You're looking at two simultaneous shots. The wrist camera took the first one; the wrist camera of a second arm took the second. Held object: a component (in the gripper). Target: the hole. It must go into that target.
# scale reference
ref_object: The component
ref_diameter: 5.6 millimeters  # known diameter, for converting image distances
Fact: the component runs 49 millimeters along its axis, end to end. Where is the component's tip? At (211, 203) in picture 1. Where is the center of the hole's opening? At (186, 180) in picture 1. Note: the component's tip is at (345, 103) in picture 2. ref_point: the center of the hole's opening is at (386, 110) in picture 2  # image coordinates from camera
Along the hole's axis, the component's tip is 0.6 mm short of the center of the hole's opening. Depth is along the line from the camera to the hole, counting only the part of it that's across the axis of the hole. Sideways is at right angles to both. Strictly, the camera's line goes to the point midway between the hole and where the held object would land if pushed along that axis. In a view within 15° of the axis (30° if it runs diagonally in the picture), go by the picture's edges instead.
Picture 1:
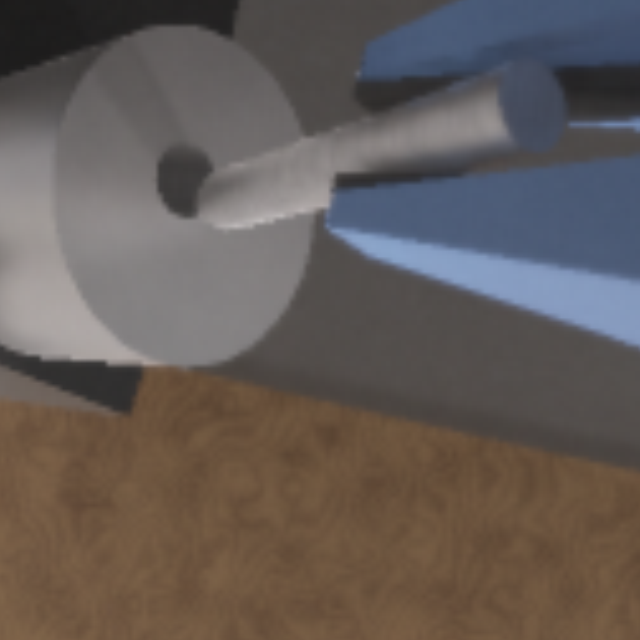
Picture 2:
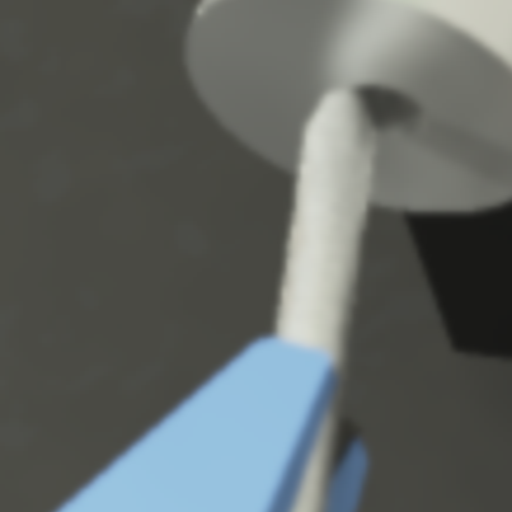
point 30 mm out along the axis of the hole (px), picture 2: (259, 414)
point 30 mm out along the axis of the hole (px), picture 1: (421, 142)
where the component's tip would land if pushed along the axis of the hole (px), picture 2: (347, 98)
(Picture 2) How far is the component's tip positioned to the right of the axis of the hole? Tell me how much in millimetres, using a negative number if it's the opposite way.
-3.4
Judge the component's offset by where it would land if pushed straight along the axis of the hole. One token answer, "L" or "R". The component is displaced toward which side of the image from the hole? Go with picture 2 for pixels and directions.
L
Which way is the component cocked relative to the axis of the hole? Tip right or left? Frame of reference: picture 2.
left
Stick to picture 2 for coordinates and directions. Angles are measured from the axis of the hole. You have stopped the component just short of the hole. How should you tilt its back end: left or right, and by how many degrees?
Left, 12°
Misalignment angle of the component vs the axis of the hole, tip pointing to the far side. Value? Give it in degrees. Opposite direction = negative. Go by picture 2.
9
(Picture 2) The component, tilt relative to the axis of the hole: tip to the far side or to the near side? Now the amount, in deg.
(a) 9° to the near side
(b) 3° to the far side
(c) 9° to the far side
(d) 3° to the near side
c
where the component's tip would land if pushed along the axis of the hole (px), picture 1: (207, 204)
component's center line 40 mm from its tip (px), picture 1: (453, 130)
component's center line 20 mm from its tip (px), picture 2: (318, 294)
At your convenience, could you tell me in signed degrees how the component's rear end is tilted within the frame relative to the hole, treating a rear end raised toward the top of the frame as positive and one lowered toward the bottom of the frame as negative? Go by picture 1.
+4°
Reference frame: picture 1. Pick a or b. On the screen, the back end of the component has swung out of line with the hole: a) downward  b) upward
b
